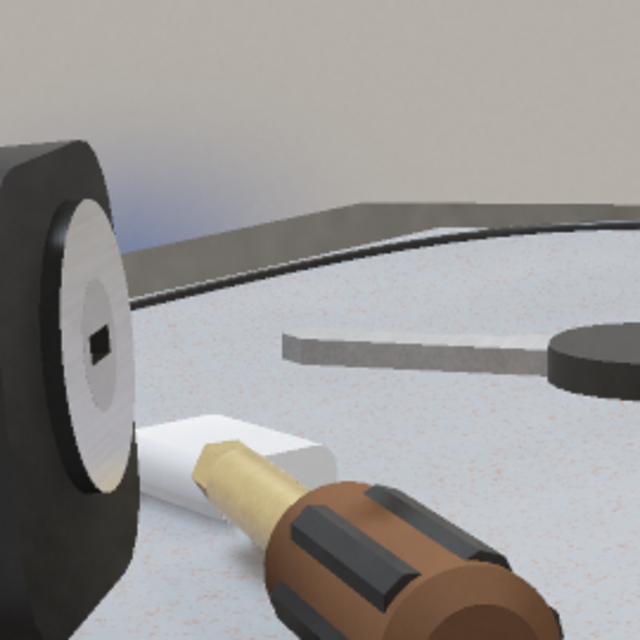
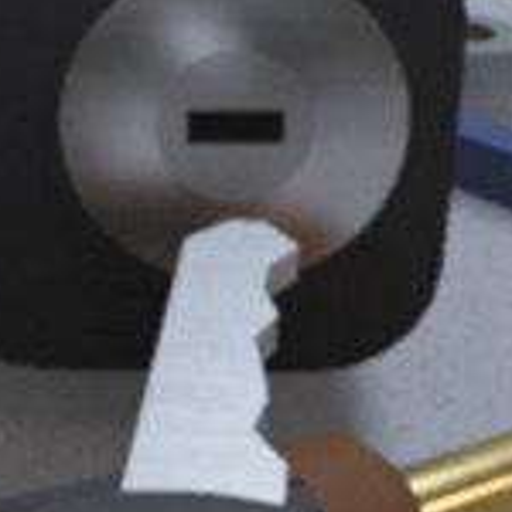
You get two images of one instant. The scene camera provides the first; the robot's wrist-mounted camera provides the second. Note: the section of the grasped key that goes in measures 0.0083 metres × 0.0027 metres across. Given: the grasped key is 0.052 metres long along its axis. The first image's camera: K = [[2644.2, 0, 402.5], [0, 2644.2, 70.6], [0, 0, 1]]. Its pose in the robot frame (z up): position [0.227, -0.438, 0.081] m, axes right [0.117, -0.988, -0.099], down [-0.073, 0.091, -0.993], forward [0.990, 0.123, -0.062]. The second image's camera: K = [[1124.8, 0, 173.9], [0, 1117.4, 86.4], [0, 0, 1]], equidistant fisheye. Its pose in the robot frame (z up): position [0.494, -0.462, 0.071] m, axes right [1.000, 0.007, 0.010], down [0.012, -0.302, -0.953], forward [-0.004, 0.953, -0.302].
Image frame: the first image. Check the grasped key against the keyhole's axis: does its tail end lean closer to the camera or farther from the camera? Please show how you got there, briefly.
If it were straight, the grasped key would be seen about 80° from end-on
It's seen about 74° from end-on
Its tail end leans 80 - 74 = 6° closer to the camera, so its leading end points farther from the camera
Final answer: Closer
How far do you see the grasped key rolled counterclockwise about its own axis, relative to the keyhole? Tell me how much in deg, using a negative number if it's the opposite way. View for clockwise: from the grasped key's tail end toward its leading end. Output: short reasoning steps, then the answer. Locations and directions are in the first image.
Across its leading end, its midline runs from (284, 330) to (285, 356)
Matched to the keyhole, that would run from (284, 330) to (285, 356)
So it's rolled about 0°
Final answer: 0
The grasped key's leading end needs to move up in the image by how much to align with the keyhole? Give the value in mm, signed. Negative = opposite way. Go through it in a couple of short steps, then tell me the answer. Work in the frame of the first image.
Leading end at (284, 343), keyhole at (99, 344)
Gap along the axis ≈ 19.9 mm
Pushed straight in, it lands at (101, 358)
Its miss has a component of 13.3 px down in the image
Scale that way ≈ 9.46 px/mm
Offset = 13.3 / 9.46 = 1.4 mm
Final answer: 1.4
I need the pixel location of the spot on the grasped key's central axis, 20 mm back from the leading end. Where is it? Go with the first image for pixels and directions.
(470, 351)
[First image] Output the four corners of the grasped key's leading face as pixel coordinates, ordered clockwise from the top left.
(281, 332), (288, 328), (288, 354), (281, 358)
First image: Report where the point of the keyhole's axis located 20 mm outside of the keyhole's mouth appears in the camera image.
(284, 329)
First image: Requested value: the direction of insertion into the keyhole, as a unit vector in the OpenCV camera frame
[-0.99, 0.09, 0.12]
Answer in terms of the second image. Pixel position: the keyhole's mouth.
(235, 127)
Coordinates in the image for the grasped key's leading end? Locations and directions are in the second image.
(247, 237)
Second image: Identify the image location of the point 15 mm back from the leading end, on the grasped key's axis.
(227, 361)
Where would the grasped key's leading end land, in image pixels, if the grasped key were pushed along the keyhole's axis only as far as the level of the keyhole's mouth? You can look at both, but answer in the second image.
(235, 142)
